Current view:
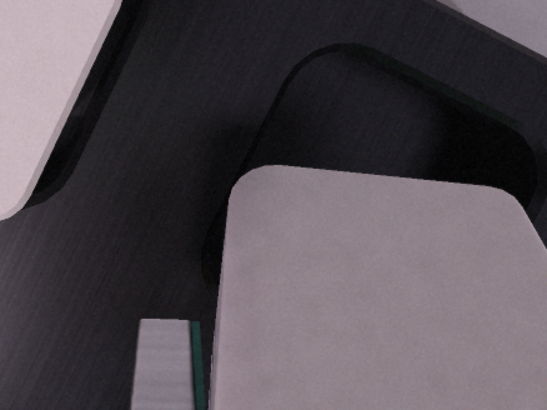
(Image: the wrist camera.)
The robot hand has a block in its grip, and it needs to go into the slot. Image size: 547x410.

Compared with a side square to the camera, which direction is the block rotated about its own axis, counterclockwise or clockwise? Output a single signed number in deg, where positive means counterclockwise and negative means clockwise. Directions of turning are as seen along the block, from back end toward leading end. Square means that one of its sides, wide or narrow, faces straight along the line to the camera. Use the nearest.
-18
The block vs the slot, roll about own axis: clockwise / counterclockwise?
counterclockwise
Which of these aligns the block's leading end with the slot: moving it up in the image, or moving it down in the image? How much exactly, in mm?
4.5 mm up
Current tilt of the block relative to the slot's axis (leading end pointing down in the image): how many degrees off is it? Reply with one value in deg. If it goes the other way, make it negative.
-16
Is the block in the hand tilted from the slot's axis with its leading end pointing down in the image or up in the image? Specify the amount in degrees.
16 degrees up
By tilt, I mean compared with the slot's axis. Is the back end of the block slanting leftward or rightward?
It slants leftward.
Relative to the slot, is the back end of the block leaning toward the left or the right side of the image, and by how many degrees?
Toward the left side, 10 degrees
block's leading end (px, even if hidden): [357, 290]
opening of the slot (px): [376, 220]
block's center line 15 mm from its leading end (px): [371, 369]
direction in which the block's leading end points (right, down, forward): [0.11, -0.43, 0.89]
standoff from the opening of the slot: 16.9 mm
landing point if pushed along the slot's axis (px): [323, 248]
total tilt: 19 degrees
